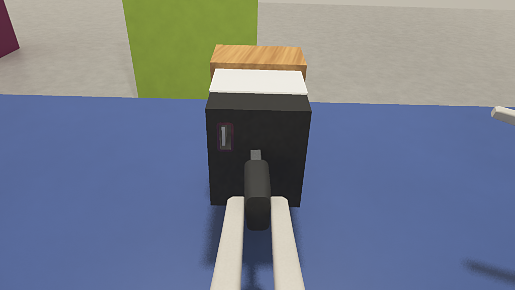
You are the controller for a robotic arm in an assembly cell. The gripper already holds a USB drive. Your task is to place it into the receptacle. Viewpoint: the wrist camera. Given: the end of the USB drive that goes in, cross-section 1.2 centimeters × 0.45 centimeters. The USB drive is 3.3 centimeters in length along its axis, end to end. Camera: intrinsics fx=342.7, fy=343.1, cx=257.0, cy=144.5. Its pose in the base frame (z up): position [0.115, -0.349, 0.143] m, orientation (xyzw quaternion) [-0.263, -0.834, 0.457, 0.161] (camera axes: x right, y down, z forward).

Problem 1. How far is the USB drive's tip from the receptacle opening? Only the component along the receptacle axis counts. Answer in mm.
4 mm
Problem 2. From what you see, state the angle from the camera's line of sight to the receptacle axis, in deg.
31.2°
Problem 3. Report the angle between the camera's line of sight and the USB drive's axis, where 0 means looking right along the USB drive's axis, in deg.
34.7°
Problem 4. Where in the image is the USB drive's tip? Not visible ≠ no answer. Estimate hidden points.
(255, 161)
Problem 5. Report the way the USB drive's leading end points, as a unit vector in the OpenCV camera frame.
[-0.03, -0.53, 0.85]
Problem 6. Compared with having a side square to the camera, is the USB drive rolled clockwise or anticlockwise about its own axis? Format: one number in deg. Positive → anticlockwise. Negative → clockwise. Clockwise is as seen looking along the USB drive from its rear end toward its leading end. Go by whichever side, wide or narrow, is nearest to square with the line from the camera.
-2.1
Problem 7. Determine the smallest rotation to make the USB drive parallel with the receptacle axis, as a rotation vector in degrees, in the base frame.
[0, 0, -2]
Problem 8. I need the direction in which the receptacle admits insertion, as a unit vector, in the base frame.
[-0.59, -0.81, 0.00]
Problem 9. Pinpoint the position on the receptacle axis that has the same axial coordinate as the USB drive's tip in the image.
(224, 142)
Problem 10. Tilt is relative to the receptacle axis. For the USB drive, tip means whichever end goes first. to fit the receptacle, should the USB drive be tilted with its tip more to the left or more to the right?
right
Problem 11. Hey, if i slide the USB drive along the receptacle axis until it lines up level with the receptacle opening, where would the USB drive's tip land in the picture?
(255, 155)
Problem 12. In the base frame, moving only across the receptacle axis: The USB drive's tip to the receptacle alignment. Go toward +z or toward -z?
+z
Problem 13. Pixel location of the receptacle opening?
(225, 137)
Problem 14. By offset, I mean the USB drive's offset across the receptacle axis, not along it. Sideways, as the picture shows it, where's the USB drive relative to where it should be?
Too far right
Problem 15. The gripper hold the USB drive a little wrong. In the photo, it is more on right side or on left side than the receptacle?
Right side
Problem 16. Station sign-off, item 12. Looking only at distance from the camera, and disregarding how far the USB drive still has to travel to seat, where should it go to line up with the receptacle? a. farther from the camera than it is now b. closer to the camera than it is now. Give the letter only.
b
